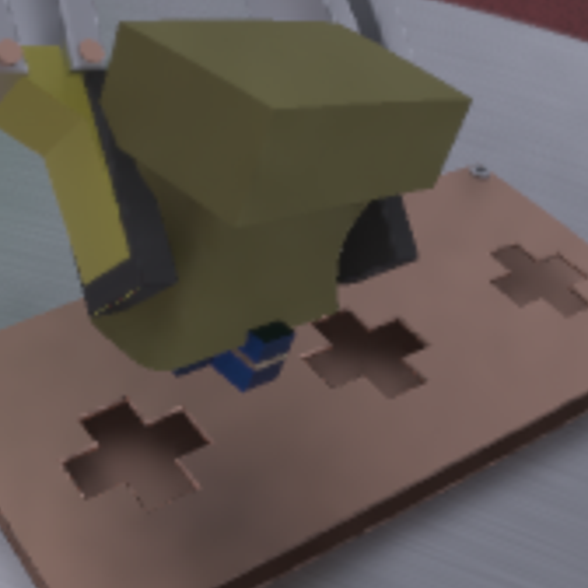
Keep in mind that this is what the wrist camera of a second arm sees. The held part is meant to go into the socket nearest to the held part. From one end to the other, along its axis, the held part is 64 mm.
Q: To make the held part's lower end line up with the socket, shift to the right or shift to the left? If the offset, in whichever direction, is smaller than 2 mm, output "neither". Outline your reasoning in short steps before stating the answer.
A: Tip at (210, 346), socket at (136, 450)
Gap along the axis ≈ 29.9 mm
Pushed straight in, it lands at (206, 445)
Its miss has a component of 70.1 px to the right
Scale that way ≈ 4.46 px/mm
Offset = 70.1 / 4.46 = 15.7 mm
Answer: Left
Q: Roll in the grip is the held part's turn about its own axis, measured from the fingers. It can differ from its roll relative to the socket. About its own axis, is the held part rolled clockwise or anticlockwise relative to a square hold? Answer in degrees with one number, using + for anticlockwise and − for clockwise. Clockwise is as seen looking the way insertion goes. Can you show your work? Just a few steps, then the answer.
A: Across its tip, its midline runs from (165, 309) to (257, 387)
Square in the fingers, that would run from (174, 307) to (248, 389)
So it's rolled about 10° anticlockwise
Answer: +10
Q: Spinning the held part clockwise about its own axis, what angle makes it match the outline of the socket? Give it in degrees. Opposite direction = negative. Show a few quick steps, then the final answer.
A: Across its tip, its midline runs from (165, 309) to (257, 387)
Matched to the socket, that would run from (174, 307) to (248, 389)
So it's rolled about 11° anticlockwise
Answer: +11
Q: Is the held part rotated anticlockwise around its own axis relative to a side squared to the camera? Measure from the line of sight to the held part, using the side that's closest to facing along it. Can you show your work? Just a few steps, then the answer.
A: Across its tip, its midline runs from (165, 309) to (257, 387)
Square to the camera, that would run from (146, 324) to (273, 370)
So it's rolled about 34° clockwise
Answer: No
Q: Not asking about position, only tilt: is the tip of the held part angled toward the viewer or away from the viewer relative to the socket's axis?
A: Toward
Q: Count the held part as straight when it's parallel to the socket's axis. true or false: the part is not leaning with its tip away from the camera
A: true
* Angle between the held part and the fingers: 51°
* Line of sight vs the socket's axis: 42°
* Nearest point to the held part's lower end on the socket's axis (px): (132, 352)
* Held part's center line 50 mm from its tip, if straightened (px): (216, 130)
